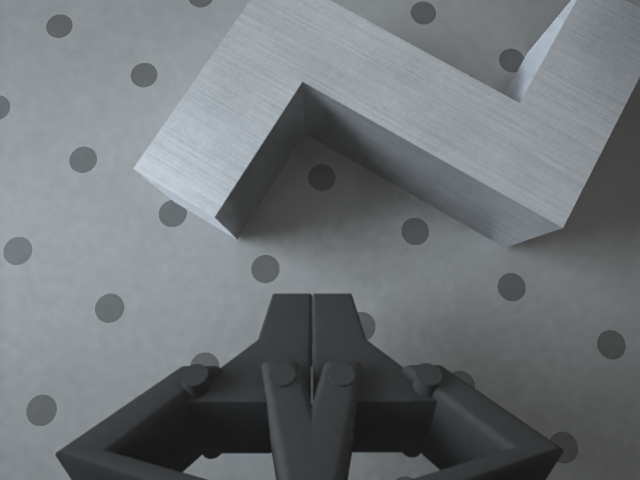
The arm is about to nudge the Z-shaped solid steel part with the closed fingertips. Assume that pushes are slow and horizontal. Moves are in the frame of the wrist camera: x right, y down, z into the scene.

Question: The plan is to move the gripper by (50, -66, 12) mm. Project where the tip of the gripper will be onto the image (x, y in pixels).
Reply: (506, 56)

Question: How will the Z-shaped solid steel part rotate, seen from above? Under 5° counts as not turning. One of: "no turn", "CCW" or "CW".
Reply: CCW
